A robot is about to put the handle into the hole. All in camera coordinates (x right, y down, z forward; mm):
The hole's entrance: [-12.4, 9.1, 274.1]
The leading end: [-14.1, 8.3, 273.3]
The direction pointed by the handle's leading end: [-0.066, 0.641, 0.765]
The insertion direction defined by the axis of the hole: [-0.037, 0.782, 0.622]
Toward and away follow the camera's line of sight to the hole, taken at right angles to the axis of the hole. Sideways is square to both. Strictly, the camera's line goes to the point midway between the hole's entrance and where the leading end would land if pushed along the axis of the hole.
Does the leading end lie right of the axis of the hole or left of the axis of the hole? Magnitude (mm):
Left, 2 mm
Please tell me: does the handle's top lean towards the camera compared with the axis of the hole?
Yes
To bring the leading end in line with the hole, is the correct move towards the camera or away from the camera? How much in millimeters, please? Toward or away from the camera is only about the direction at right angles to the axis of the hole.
0 mm
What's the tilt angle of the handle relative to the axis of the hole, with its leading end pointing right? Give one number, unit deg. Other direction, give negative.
-1.4
